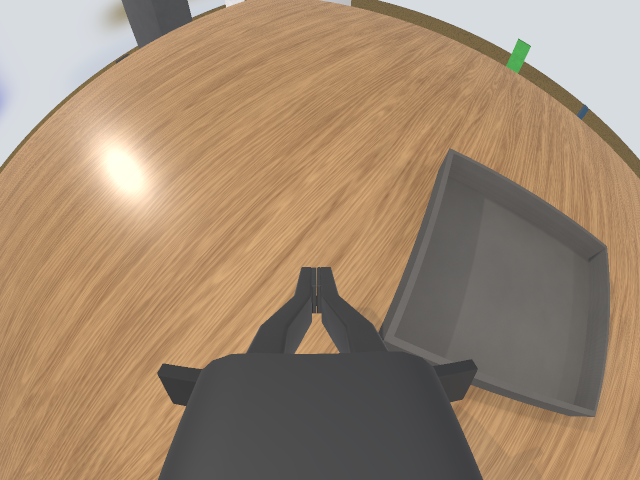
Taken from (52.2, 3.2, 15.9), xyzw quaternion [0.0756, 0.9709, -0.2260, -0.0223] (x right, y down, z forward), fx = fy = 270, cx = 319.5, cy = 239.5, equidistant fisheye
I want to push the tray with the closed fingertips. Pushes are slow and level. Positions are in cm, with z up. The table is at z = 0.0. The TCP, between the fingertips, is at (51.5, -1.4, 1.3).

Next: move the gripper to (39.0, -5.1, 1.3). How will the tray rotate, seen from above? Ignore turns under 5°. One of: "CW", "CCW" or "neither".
CW
